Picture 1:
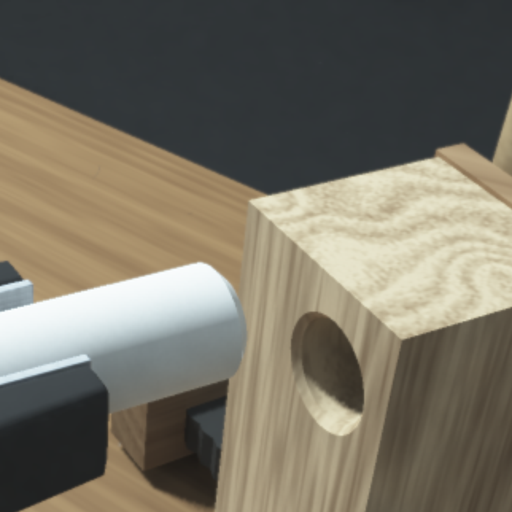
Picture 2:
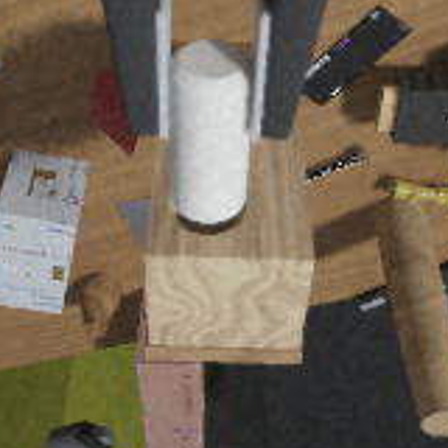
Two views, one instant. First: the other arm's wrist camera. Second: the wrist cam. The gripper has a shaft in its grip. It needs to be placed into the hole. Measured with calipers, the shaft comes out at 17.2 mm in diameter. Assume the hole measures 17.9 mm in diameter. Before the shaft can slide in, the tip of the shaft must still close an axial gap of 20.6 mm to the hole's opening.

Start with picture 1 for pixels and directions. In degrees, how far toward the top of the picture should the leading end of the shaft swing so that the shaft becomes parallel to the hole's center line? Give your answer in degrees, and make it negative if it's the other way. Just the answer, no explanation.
0
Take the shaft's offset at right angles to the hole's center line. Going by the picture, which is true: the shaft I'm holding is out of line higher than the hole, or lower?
higher
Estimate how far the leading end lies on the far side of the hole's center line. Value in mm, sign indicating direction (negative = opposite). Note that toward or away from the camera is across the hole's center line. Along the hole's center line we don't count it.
-11.3
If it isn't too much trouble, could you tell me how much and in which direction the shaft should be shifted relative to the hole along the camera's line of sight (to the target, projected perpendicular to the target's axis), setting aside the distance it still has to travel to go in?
11.3 mm away from the camera
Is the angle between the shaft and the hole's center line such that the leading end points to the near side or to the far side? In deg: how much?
0°
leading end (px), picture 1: [223, 318]
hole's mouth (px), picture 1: [325, 373]
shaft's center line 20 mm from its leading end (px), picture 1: [98, 352]
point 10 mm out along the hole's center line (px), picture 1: [272, 389]
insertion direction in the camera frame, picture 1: [0.88, -0.26, 0.40]
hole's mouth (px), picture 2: [207, 205]
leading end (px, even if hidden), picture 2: [207, 199]
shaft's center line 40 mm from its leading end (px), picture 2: [211, 62]
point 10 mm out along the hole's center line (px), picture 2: [208, 179]
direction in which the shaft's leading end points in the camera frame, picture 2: [-0.02, 0.78, 0.63]
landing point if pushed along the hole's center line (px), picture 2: [206, 255]
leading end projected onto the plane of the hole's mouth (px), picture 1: [340, 286]
